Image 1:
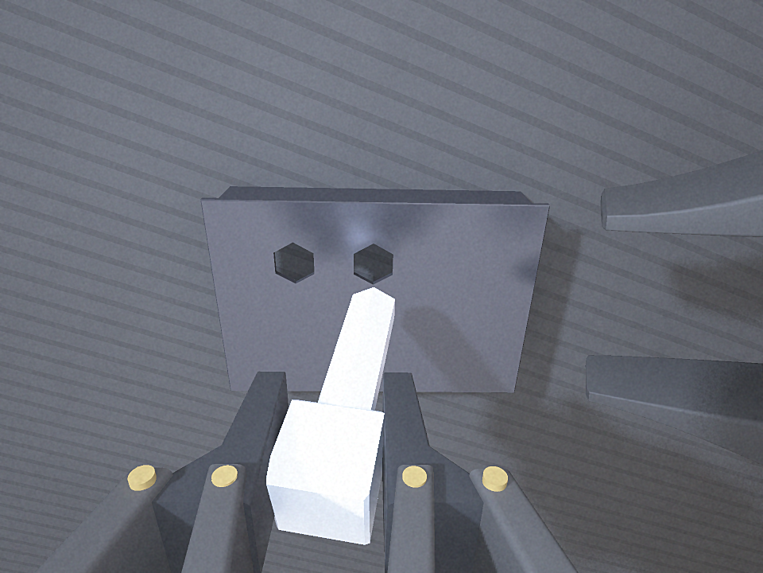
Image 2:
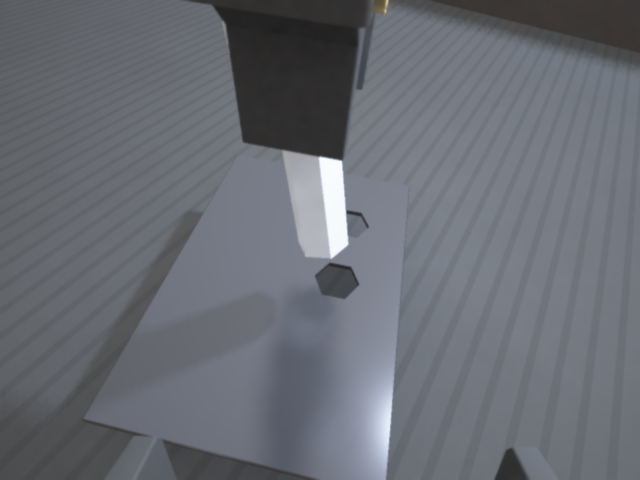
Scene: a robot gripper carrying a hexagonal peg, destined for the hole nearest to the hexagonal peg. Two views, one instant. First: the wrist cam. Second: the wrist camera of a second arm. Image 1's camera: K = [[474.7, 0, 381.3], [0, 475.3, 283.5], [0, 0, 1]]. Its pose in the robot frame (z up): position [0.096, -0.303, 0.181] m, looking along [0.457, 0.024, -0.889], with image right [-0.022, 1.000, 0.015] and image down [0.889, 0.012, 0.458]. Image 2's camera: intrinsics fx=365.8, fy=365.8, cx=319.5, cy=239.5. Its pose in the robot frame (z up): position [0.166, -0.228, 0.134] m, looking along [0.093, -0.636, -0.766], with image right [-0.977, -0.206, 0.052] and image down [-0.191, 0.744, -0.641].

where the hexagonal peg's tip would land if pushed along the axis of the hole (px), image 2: [319, 277]
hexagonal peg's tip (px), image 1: [373, 306]
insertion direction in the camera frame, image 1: [-0.02, -0.46, 0.89]
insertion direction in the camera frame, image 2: [-0.05, 0.64, 0.77]
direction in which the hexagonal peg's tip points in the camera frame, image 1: [0.16, -0.62, 0.77]
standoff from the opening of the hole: 19.5 mm
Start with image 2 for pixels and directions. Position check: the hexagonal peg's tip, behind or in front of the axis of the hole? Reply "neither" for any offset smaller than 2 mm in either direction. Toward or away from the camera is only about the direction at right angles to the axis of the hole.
neither
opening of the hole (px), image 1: [373, 264]
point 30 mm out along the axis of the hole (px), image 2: [345, 224]
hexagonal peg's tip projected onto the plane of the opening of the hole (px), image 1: [373, 279]
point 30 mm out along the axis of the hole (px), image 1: [373, 305]
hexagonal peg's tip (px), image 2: [323, 243]
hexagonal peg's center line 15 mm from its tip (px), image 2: [317, 203]
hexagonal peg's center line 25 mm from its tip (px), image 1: [359, 361]
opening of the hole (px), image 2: [336, 280]
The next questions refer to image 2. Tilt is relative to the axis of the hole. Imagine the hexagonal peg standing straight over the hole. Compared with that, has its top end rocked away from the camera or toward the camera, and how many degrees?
Away from the camera, 11 degrees.
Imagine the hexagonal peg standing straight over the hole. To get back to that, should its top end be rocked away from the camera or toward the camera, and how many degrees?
Toward the camera, 11 degrees.
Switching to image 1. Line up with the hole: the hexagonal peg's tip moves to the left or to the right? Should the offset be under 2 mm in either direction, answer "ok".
ok
